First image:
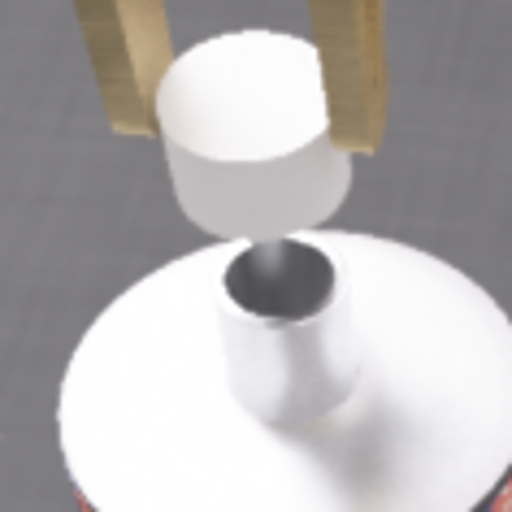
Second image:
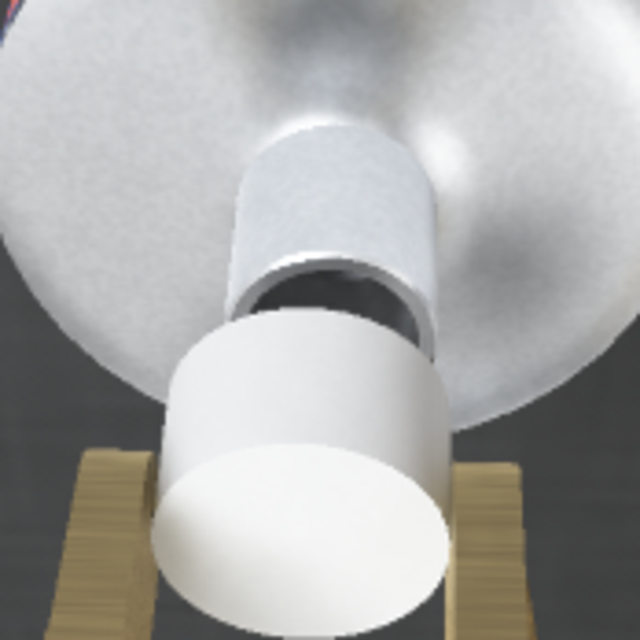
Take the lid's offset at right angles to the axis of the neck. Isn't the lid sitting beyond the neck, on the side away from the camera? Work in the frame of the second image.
No
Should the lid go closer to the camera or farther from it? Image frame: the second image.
Farther
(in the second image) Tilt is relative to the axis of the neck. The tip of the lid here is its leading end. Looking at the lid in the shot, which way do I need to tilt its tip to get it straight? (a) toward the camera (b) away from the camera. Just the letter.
b
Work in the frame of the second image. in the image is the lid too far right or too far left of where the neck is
too far left
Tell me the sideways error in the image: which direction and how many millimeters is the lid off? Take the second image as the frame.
Left, 1 mm
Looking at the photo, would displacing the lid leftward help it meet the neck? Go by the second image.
No
